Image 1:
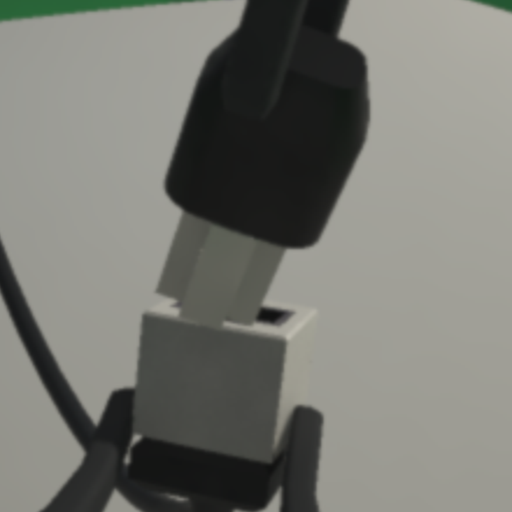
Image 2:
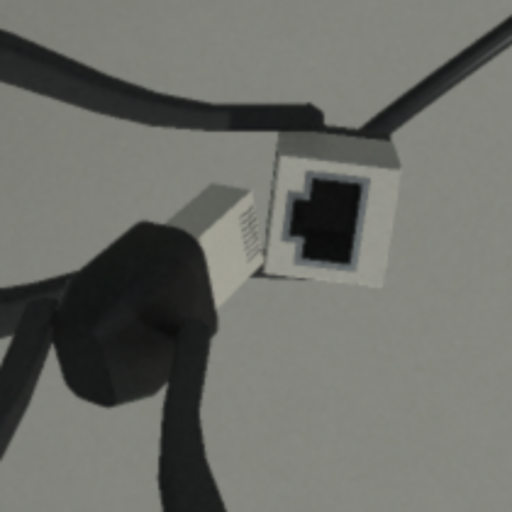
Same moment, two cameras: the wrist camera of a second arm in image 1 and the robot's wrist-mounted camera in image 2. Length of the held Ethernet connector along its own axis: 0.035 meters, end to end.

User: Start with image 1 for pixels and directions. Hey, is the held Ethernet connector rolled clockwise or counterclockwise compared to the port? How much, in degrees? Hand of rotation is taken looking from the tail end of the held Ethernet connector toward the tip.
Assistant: Counterclockwise, 11°
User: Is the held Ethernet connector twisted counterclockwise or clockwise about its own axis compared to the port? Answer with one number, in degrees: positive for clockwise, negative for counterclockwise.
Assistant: -11
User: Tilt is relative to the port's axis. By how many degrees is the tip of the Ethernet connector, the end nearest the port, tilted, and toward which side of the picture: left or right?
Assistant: 11° to the left
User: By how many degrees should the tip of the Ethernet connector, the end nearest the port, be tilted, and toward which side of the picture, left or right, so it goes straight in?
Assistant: 11° to the right
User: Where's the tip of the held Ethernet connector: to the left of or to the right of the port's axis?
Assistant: Left
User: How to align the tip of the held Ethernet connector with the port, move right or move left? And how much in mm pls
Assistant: Right, 3.3 mm
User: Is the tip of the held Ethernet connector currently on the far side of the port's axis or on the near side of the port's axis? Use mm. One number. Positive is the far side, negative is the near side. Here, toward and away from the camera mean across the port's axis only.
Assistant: -12.7
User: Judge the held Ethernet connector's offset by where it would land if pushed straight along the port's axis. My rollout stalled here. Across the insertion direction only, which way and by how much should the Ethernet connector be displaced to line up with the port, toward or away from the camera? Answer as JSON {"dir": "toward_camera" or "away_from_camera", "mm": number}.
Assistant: {"dir": "away_from_camera", "mm": 12.7}
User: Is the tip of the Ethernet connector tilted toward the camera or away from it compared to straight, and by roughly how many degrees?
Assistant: Away from the camera, 33°
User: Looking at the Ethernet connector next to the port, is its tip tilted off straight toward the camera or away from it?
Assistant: Its tip is tilted off away from the camera.
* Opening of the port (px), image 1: (234, 309)
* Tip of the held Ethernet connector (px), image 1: (209, 291)
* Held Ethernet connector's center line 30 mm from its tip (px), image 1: (289, 87)
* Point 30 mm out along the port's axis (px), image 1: (263, 73)
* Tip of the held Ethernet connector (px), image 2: (238, 222)
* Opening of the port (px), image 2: (331, 221)
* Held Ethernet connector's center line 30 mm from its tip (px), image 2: (106, 342)
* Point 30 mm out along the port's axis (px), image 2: (338, 297)
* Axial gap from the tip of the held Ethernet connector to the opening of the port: 4.8 mm
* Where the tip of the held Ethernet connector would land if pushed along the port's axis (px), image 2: (240, 212)
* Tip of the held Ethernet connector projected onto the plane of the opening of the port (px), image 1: (204, 332)
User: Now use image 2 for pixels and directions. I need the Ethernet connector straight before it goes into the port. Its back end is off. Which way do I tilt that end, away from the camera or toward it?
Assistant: Toward the camera.
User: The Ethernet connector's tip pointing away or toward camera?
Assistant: toward
